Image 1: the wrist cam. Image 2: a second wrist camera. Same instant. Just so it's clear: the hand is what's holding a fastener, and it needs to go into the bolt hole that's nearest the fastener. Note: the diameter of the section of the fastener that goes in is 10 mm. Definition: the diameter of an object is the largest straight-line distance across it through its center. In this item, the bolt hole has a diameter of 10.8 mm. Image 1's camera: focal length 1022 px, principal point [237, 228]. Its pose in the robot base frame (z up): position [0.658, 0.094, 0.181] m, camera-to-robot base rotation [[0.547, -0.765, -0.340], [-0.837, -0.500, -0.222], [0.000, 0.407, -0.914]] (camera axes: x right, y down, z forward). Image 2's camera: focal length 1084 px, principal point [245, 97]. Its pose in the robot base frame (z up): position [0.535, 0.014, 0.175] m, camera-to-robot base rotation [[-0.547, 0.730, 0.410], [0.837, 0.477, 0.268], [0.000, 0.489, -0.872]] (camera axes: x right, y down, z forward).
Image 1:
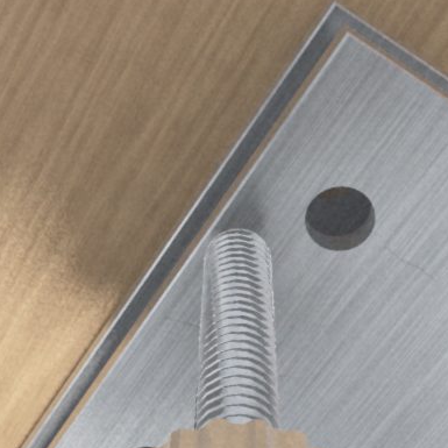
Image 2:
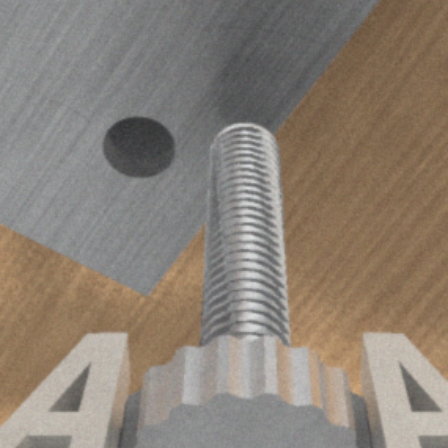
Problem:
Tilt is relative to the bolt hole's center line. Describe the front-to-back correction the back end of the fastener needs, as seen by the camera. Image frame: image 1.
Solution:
Leaning toward the camera
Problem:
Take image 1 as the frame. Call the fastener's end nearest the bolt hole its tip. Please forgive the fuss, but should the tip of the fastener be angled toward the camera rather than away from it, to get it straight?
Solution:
No
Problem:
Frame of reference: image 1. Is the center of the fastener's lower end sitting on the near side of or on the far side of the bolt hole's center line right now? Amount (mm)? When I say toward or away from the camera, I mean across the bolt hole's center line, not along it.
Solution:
1.4 mm to the far side
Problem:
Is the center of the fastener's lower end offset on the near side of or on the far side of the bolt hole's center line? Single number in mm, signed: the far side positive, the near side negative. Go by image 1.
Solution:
+1.4
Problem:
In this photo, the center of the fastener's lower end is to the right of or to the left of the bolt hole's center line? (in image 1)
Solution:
Left
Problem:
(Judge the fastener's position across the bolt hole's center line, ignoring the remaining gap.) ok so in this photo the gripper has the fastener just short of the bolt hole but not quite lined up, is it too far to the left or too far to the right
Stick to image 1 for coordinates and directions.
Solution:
too far to the left
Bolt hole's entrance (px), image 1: [340, 219]
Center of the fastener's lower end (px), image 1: [237, 256]
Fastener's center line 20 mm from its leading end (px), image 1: [237, 328]
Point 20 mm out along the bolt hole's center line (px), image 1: [353, 278]
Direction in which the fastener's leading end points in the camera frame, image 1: [0.00, -0.45, 0.89]
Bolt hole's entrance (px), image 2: [139, 147]
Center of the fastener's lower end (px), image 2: [244, 151]
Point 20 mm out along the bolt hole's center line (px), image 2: [126, 228]
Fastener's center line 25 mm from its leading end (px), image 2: [244, 253]
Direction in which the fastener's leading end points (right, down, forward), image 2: [0.00, -0.45, 0.89]
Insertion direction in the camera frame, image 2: [0.00, -0.49, 0.87]
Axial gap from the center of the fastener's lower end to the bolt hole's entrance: 6.2 mm
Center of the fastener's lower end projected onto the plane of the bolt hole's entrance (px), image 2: [244, 128]
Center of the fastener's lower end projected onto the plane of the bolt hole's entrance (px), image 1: [237, 238]
